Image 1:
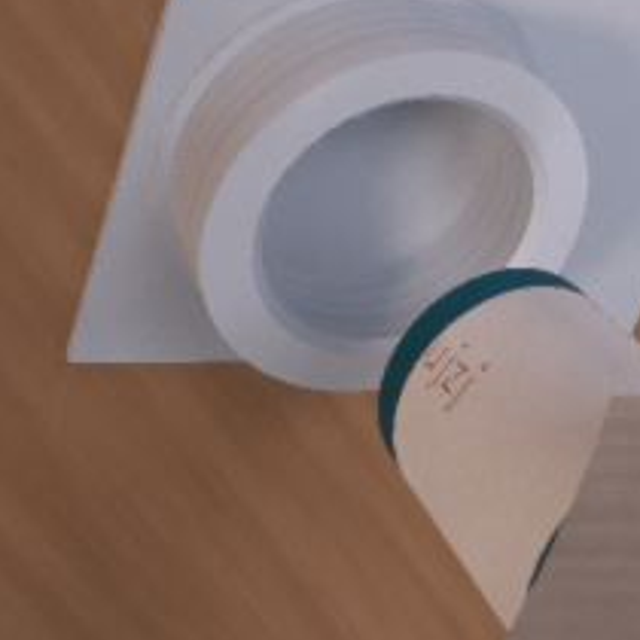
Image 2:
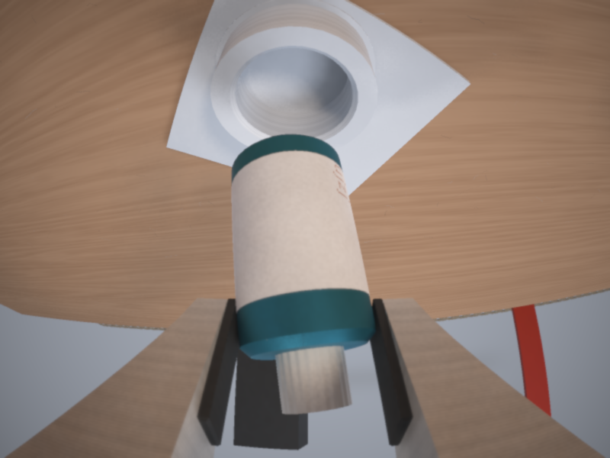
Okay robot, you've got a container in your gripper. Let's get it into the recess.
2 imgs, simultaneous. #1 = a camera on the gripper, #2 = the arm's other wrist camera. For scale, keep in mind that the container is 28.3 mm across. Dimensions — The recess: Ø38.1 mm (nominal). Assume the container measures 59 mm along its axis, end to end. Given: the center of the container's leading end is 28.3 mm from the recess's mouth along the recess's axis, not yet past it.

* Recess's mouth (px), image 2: (293, 101)
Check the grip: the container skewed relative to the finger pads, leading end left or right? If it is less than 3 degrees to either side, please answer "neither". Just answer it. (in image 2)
Left
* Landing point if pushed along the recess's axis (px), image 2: (289, 99)
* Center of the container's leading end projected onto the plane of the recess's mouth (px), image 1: (406, 240)
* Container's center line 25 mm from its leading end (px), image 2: (296, 253)
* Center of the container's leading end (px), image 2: (285, 165)
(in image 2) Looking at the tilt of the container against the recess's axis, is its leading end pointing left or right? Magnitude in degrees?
8 degrees left
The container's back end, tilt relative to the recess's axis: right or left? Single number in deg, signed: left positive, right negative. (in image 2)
-8
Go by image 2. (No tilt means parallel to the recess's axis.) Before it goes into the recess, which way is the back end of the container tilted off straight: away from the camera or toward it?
The back end is tilted 3° away from the camera.
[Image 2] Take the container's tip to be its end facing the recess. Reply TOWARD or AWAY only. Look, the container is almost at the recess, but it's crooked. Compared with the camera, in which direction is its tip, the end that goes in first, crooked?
TOWARD
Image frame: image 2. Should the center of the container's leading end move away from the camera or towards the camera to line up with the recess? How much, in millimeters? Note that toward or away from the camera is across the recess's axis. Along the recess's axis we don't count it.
0.7 mm away
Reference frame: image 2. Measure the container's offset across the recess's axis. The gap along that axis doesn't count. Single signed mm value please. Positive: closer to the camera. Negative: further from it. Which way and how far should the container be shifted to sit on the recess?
-0.7
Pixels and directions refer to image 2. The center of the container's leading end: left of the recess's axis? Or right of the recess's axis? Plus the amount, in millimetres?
1.5 mm left
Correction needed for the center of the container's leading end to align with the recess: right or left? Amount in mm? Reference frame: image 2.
1.5 mm right
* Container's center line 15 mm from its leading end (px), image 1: (545, 437)
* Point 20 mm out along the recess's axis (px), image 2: (291, 145)
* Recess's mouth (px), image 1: (409, 230)
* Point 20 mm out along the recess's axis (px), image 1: (465, 317)
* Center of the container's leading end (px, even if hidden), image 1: (486, 369)
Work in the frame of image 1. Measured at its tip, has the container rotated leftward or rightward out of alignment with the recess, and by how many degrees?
Leftward, 6°
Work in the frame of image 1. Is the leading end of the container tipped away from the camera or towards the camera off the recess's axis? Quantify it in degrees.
6 degrees away
